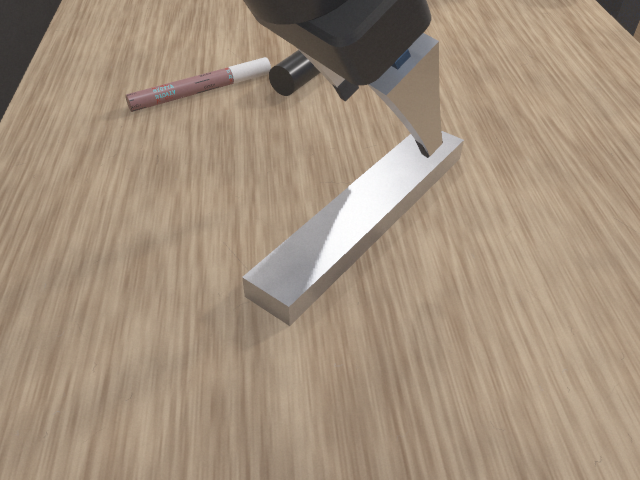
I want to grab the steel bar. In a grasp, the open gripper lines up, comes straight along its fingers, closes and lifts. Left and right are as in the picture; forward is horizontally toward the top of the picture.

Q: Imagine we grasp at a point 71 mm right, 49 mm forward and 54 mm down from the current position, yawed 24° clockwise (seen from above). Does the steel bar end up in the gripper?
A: No
